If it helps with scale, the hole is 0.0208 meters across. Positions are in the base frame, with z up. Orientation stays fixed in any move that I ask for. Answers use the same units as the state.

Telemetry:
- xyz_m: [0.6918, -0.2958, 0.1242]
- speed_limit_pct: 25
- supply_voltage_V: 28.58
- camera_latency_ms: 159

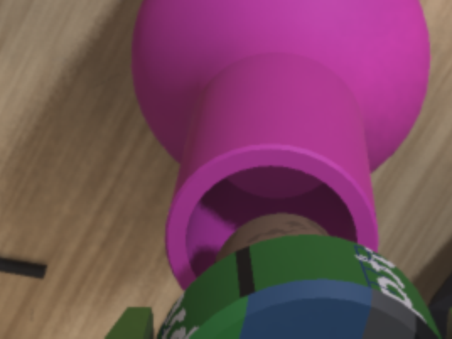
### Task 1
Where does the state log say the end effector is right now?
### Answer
[0.6918, -0.2958, 0.1242]
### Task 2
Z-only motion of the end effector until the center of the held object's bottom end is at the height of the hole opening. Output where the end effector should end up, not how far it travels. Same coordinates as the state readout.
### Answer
[0.6918, -0.2958, 0.1201]
